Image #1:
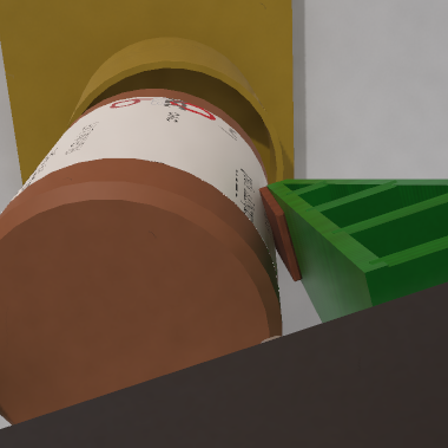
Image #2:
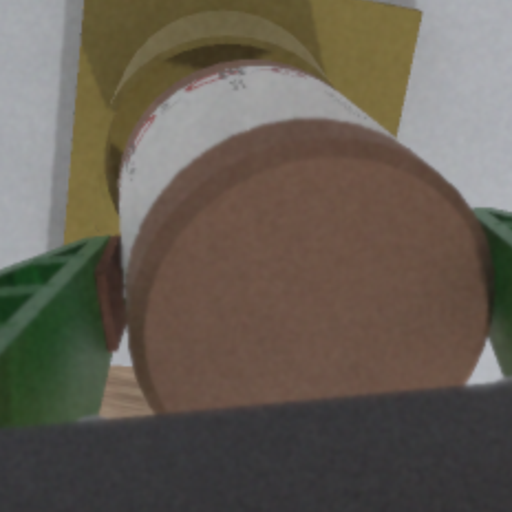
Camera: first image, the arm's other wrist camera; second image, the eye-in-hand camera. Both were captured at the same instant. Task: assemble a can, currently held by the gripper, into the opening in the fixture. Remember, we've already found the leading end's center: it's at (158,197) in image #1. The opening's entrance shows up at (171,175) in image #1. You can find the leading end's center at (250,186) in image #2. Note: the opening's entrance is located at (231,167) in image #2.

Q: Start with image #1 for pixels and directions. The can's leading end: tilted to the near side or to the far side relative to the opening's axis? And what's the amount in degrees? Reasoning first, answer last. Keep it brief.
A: Leading end at (158,197)
50 mm back along its center line: (128,300)
If it were straight, that would be at (158,292)
The difference has a component of 7.4 px to the far side
At about 5.41 px/mm, that's 7.4 / 5.41 = 1.4 mm
Its rear end leans asin(1.4 / 50) = 2° that way, so its leading end points to the near side
Answer: 2° to the near side
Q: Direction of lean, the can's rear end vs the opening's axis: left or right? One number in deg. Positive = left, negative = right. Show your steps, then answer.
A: Leading end at (158,197)
50 mm back along its center line: (128,300)
If it were straight, that would be at (158,292)
The difference has a component of 30.2 px left
At about 5.99 px/mm, that's 30.2 / 5.99 = 5.0 mm
Its rear end leans asin(5.0 / 50) = 6° that way, so its leading end points right
Answer: 6
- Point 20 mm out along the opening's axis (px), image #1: (172,202)
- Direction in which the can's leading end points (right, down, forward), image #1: [0.05, -0.41, 0.91]
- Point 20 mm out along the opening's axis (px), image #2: (234,197)
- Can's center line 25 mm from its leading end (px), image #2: (273,228)
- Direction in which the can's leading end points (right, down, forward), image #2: [-0.28, -0.35, 0.89]
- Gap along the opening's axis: 13.7 mm
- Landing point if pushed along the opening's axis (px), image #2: (247,166)
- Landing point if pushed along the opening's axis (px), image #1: (158,179)
